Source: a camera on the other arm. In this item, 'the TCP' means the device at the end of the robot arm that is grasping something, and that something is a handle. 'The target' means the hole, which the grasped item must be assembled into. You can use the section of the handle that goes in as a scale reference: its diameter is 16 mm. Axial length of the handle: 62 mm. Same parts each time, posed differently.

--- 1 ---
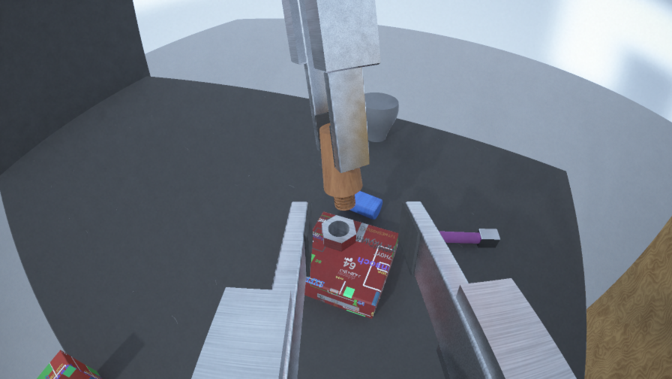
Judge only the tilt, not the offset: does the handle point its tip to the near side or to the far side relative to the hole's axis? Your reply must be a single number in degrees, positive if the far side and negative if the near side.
-9

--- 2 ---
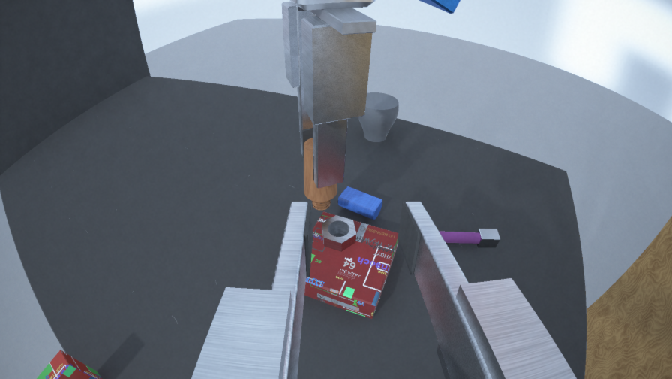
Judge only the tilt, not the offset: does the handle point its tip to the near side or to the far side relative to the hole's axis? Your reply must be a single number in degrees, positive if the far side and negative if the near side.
0

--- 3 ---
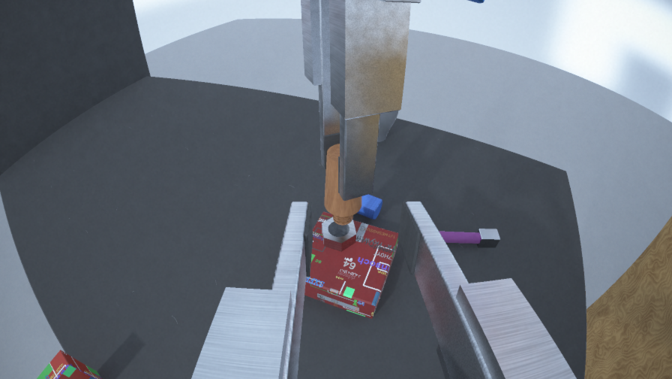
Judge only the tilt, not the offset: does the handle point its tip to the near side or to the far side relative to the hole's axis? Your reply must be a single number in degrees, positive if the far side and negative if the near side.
0

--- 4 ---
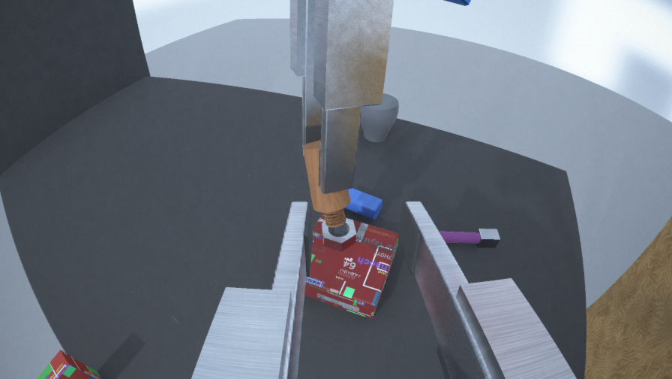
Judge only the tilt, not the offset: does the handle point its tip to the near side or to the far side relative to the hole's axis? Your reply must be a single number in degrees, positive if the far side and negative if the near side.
-18

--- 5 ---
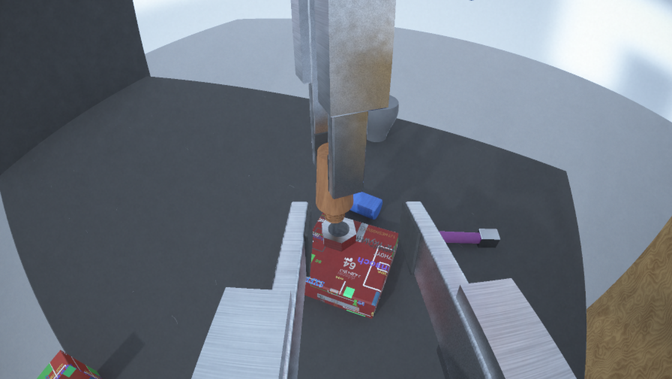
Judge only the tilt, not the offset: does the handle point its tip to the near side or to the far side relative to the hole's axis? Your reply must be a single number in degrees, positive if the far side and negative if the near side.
0

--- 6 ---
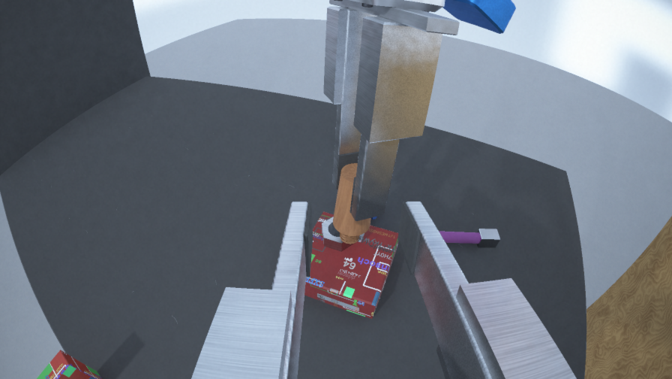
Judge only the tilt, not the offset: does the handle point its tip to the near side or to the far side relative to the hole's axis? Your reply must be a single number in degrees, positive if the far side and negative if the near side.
-2

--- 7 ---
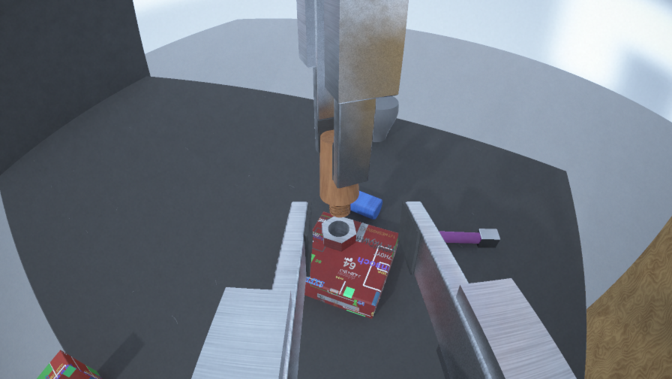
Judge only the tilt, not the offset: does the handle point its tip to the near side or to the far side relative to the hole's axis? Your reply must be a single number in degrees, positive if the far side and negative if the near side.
-5

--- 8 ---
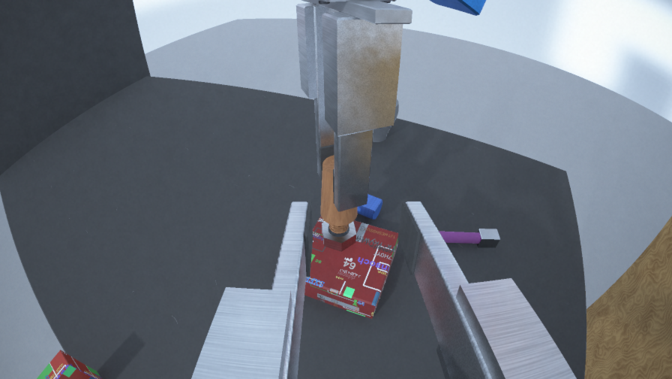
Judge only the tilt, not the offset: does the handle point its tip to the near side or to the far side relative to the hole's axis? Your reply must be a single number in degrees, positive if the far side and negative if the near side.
0
